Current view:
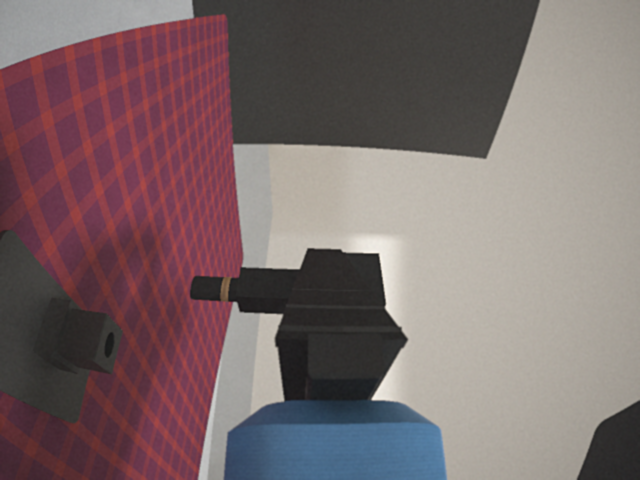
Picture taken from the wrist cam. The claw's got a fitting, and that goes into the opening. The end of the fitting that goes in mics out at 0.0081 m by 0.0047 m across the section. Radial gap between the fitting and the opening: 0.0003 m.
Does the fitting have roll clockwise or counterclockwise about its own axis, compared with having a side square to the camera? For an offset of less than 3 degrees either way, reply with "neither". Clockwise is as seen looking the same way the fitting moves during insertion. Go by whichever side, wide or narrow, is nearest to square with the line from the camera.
clockwise
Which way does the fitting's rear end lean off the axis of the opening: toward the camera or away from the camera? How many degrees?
away, 1 degree
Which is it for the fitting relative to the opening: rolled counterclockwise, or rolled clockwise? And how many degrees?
clockwise, 4 degrees
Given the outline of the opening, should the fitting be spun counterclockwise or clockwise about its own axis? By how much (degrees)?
counterclockwise, 4 degrees
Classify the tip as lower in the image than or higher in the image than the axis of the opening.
higher
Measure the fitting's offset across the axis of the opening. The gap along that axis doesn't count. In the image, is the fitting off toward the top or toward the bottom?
Top
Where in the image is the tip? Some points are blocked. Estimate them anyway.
(193, 287)
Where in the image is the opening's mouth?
(109, 344)
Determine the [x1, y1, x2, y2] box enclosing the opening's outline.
[104, 332, 114, 357]
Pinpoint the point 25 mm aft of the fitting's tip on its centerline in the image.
(276, 291)
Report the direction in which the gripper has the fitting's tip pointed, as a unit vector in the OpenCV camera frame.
[-1.00, -0.03, -0.04]
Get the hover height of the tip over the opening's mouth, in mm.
30.1 mm
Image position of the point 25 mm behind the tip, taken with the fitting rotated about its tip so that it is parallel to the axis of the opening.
(276, 291)
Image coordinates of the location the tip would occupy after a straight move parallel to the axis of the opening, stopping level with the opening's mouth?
(108, 280)
